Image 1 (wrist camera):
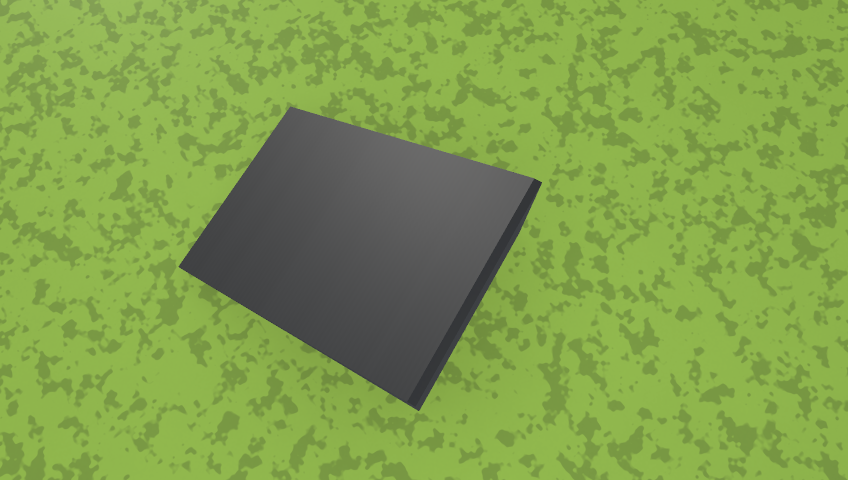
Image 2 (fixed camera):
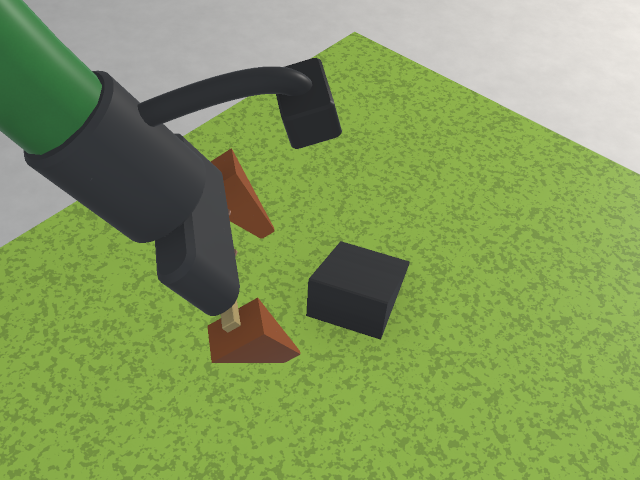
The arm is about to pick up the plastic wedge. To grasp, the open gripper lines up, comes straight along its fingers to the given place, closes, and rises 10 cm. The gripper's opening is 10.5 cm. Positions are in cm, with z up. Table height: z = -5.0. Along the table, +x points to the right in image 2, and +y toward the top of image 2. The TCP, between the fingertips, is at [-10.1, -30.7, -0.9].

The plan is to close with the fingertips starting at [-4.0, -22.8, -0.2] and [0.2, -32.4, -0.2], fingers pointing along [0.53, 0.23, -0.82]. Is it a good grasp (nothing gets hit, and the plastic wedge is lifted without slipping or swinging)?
No.
